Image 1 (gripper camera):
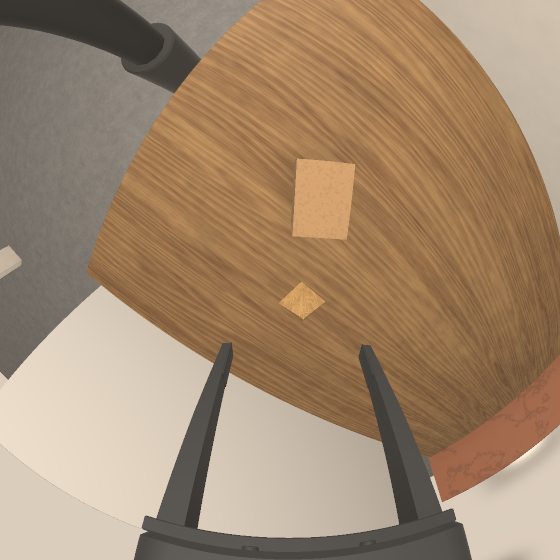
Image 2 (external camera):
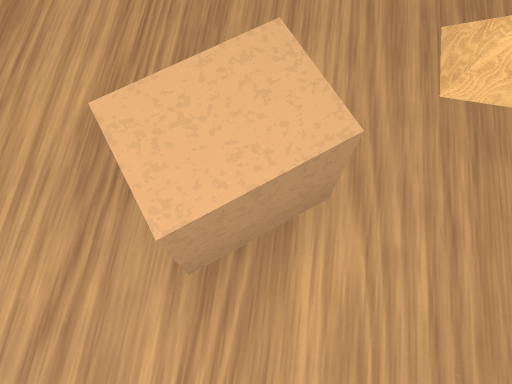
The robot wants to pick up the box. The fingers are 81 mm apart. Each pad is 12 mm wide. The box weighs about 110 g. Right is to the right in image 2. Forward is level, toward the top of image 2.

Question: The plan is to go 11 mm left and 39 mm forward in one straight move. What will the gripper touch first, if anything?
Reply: Nothing
